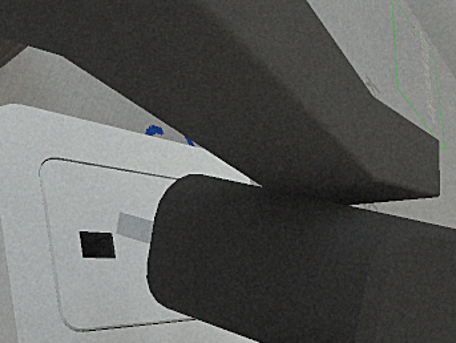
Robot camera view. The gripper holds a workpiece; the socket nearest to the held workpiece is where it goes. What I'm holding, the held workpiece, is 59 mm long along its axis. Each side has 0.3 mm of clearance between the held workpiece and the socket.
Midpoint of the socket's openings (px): x=141, y=246
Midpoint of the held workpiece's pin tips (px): x=176, y=228
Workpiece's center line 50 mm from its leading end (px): x=391, y=288
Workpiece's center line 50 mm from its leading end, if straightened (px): x=397, y=162
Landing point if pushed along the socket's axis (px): x=122, y=244

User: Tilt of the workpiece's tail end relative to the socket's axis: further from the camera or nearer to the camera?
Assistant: Nearer

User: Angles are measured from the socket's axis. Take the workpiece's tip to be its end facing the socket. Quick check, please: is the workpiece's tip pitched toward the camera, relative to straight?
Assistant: No

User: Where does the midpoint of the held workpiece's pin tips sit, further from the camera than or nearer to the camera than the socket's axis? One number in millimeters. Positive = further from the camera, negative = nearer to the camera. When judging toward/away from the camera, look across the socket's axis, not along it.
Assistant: -5

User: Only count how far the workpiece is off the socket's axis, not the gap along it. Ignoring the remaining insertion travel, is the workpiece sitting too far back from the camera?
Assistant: No.

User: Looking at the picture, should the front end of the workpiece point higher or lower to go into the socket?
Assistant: lower

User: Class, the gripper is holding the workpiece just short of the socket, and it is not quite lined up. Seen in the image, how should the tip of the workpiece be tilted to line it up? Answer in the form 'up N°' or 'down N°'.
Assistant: down 23°

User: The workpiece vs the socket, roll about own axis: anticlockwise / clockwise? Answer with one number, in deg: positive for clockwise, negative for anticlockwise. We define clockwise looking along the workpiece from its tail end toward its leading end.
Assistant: 1

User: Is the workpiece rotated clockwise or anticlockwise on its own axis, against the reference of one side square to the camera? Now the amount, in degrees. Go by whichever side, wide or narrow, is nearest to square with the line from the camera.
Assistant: Anticlockwise, 8°
